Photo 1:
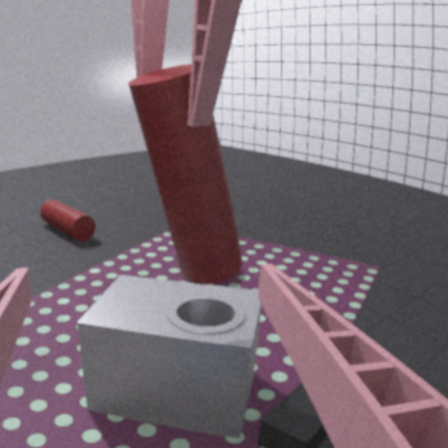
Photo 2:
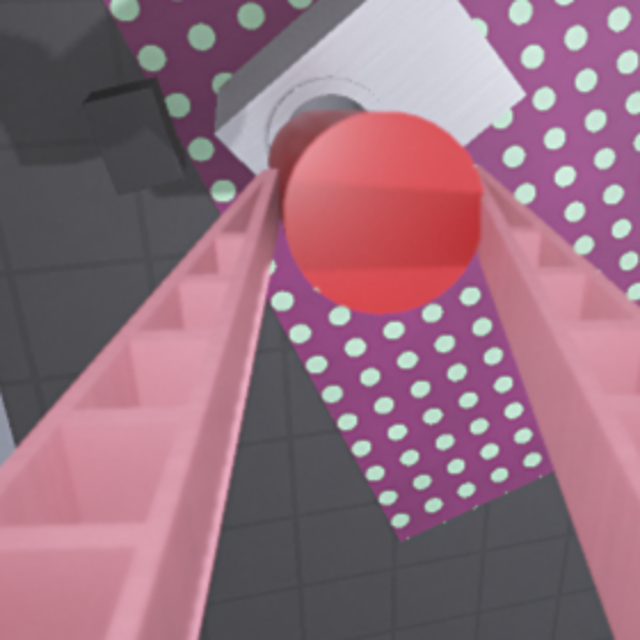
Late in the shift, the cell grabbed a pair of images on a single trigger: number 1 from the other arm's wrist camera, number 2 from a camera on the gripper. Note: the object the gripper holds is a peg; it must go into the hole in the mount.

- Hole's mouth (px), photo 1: (205, 311)
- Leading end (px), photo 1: (211, 265)
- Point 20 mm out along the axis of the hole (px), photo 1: (207, 277)
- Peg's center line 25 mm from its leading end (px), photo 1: (201, 221)
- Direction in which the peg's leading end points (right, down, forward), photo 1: [0.26, 0.82, 0.51]
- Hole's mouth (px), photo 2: (330, 138)
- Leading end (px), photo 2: (320, 162)
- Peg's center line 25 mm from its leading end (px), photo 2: (331, 169)
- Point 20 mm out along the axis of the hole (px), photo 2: (338, 159)
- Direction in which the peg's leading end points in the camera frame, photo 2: [-0.18, -0.08, 0.98]
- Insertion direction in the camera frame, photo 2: [-0.19, -0.36, 0.91]
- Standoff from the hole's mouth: 30.0 mm
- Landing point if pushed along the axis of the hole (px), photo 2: (309, 130)
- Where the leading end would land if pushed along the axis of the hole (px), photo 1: (209, 318)

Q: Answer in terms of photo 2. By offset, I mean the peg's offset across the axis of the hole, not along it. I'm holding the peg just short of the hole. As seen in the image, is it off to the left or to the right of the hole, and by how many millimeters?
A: To the left, 5.5 mm

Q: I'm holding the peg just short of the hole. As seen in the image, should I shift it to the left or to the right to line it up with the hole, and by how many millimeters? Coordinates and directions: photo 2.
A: To the right, 5.5 mm

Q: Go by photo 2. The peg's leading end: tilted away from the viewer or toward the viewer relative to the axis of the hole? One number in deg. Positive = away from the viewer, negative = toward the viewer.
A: 16

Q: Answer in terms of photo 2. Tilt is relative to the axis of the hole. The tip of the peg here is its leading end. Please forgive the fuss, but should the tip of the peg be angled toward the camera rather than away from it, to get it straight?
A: Yes

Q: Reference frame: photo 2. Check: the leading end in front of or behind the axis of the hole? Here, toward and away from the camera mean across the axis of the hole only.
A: In front

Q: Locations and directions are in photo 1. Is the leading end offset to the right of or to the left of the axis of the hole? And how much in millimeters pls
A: 1.9 mm right

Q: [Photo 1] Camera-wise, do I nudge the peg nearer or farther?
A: farther

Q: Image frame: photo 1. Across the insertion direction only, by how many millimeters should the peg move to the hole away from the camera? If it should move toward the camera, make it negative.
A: +7.5 mm
